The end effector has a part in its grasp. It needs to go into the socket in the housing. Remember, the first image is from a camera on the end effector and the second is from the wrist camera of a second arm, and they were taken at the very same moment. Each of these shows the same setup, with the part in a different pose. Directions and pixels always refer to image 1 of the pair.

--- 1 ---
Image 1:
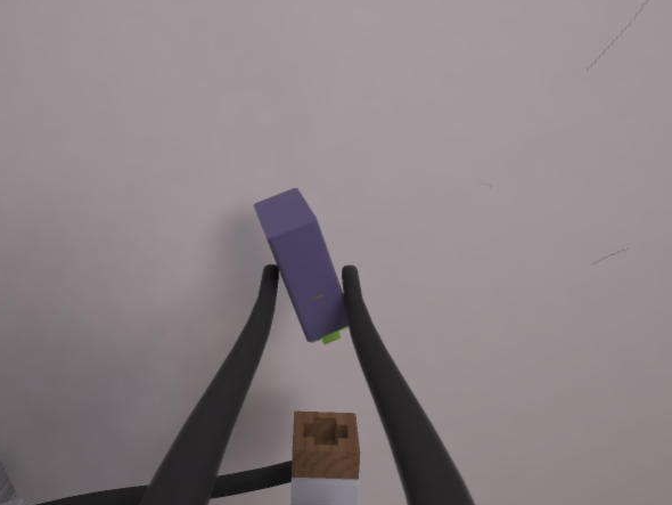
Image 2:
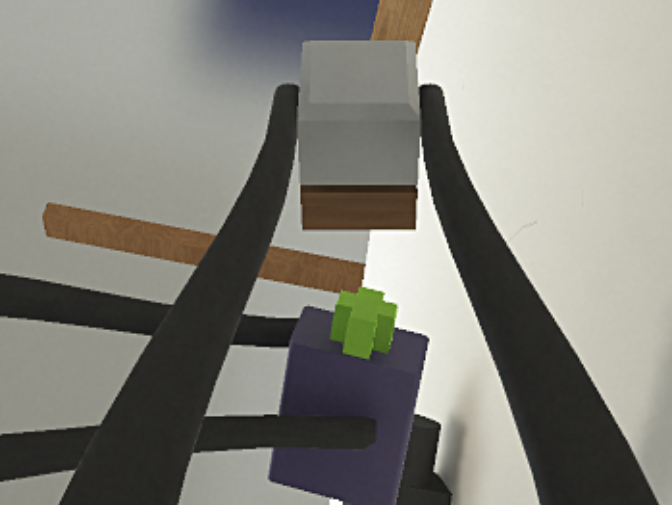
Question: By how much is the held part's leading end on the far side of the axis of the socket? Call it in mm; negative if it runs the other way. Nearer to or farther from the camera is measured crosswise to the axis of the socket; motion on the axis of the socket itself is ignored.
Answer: 1.4

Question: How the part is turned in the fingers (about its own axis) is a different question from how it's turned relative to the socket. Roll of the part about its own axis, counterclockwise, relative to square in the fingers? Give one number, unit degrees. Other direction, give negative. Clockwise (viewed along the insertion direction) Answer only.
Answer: 14

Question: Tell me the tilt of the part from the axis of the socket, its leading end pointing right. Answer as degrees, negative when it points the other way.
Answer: 19

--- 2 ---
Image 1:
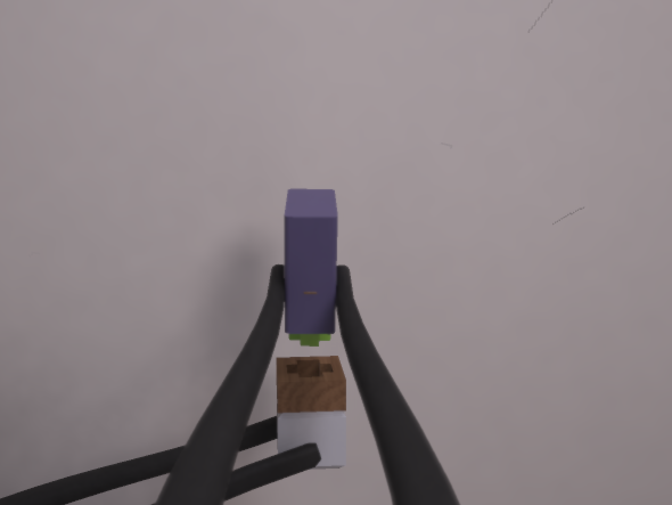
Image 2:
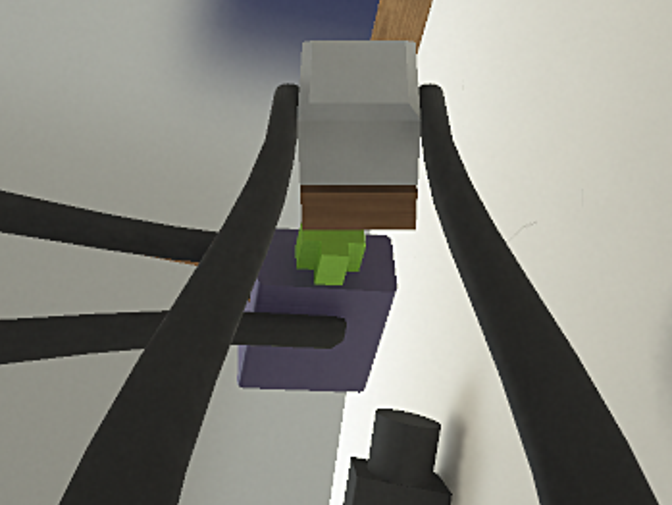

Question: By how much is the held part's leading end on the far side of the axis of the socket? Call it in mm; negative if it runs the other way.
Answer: -4.1

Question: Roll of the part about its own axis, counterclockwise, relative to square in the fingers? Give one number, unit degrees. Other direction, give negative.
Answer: 0

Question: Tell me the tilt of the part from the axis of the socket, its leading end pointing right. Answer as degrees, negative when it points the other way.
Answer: -1

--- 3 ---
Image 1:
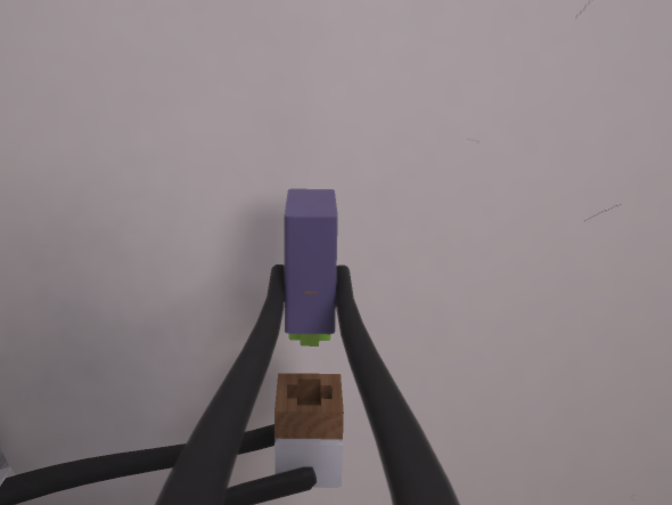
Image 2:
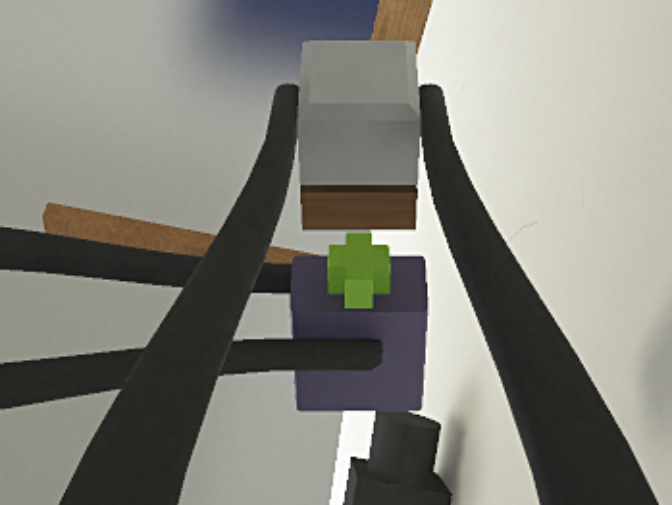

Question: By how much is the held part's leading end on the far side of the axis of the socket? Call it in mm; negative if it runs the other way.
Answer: 0.0

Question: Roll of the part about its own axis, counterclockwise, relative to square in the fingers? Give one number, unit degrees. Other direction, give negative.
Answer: 0

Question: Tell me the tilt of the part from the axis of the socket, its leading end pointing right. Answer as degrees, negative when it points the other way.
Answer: 0

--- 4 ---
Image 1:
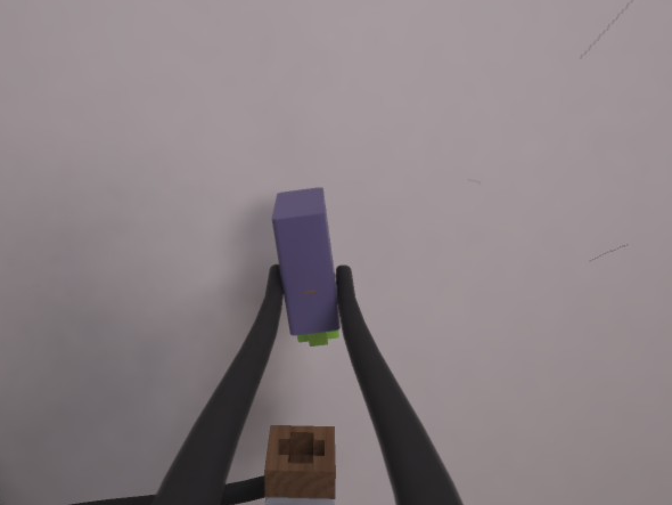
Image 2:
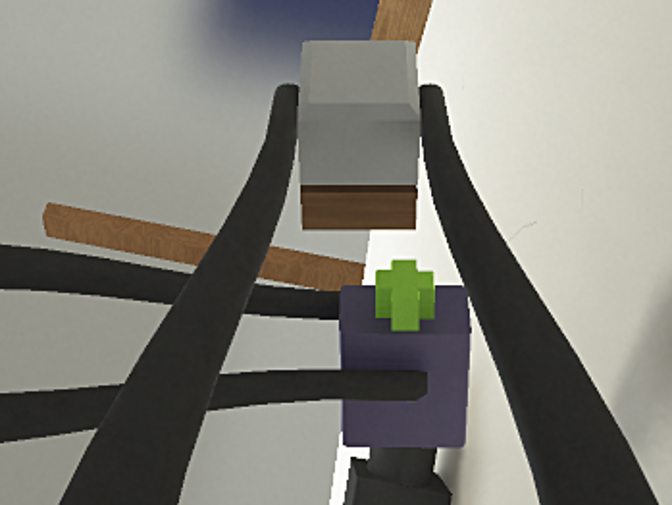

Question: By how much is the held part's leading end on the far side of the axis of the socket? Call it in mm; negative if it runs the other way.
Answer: 8.0

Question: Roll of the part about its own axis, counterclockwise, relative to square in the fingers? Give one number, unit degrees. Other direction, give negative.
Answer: 0

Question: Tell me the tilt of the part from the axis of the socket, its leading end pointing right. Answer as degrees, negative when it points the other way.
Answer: 8

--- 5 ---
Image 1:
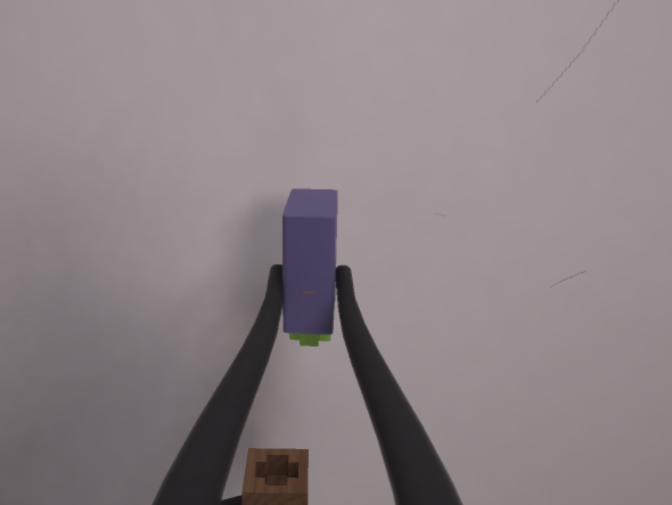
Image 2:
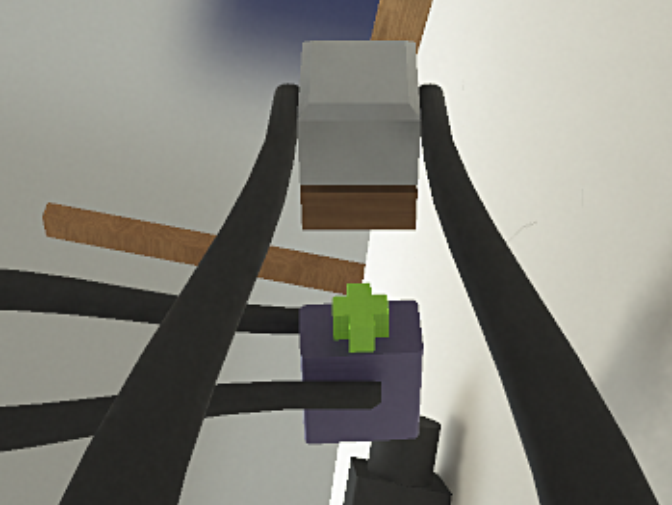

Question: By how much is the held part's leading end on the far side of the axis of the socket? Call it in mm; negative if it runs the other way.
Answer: 0.0

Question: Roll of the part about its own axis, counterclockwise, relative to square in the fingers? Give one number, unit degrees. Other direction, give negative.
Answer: -3

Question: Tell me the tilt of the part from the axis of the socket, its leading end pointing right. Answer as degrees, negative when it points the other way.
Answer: 0

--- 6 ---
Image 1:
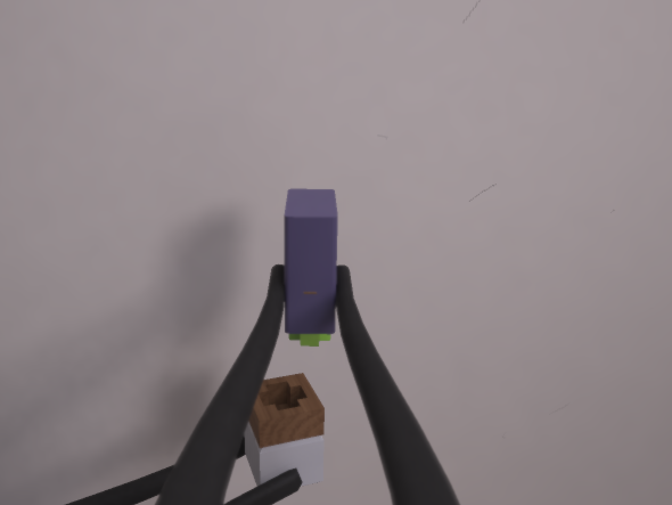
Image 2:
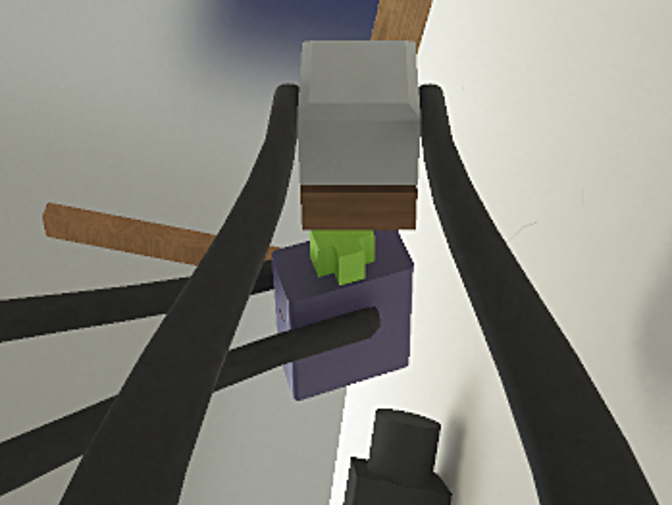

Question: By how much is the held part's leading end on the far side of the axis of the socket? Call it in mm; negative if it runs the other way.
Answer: -0.8

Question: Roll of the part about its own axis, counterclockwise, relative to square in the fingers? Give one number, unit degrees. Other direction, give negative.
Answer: 0

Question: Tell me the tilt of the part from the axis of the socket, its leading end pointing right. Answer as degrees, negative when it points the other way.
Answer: 0
